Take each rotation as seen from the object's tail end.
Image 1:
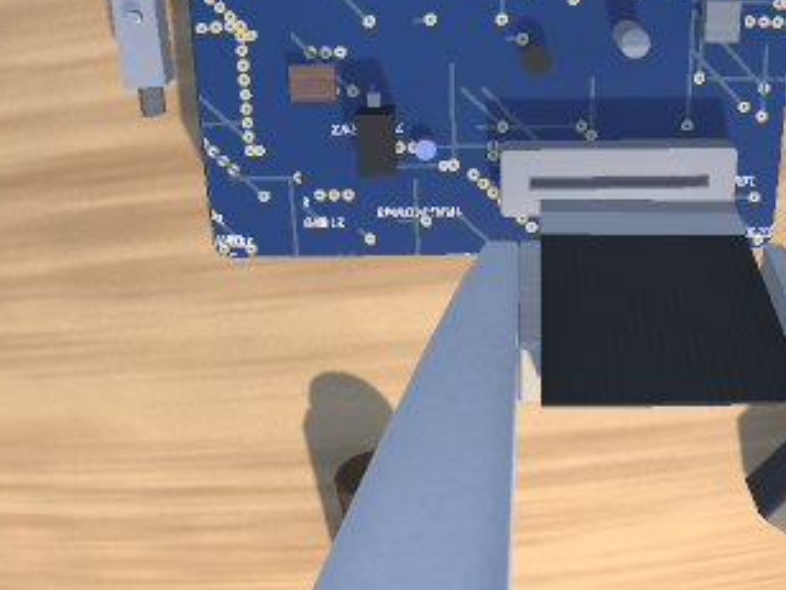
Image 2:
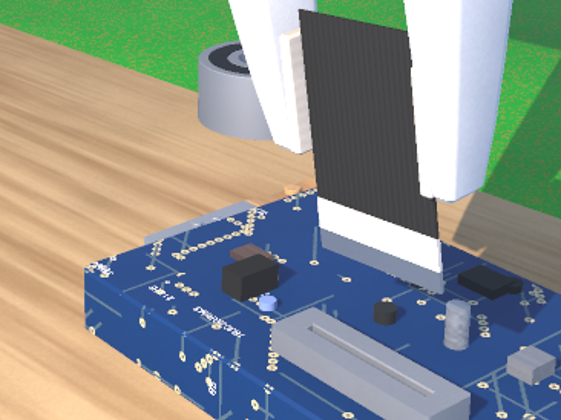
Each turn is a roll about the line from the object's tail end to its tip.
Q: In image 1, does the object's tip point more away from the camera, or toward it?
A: away
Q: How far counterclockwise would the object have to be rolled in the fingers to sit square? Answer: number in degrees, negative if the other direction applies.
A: 0
